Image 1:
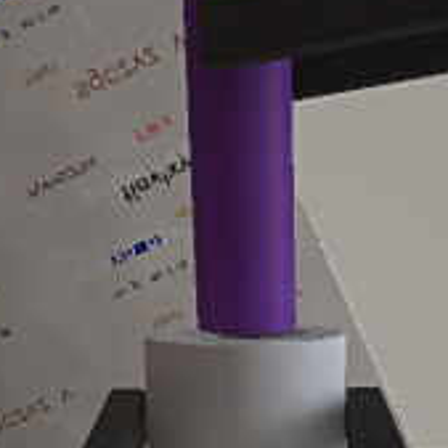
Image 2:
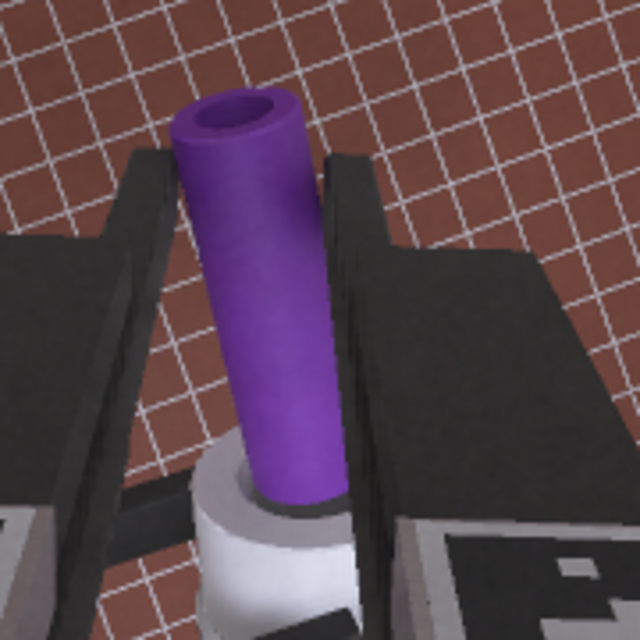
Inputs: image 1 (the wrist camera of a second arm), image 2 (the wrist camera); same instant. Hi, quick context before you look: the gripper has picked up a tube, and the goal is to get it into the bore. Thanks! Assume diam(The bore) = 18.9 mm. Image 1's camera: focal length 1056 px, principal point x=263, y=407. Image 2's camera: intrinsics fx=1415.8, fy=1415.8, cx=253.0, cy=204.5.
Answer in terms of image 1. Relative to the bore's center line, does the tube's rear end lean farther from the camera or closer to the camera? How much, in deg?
6 deg closer
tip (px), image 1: x=246, y=324
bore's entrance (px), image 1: x=245, y=332
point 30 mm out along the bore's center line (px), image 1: x=243, y=156
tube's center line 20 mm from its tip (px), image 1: x=243, y=208
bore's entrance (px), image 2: x=311, y=472
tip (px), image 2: x=310, y=466
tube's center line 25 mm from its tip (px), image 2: x=278, y=318
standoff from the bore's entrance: 1.3 mm
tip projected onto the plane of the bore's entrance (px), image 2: x=311, y=473
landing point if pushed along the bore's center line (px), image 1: x=246, y=332
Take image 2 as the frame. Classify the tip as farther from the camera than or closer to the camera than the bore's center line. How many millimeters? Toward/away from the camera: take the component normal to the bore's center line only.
0.3 mm closer
